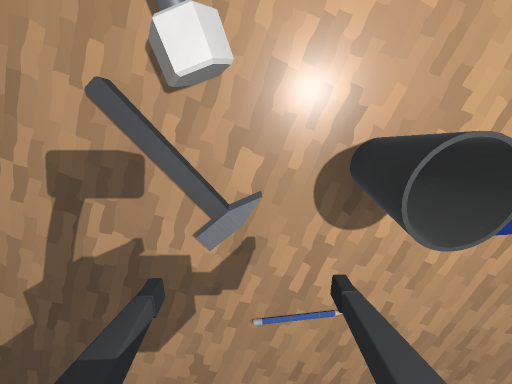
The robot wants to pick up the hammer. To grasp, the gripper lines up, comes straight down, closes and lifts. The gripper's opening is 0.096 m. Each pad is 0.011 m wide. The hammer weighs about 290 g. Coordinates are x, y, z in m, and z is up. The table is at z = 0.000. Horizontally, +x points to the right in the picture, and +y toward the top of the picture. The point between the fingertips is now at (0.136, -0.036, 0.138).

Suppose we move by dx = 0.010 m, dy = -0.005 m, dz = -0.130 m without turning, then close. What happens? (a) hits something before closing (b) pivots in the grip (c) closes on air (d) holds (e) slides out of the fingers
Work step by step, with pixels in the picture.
Open fingertips: (214, 209) and (299, 208)
Their height above the table: 0.008 m
Way in: a finger hits the hammer at (205, 206).
Answer: a
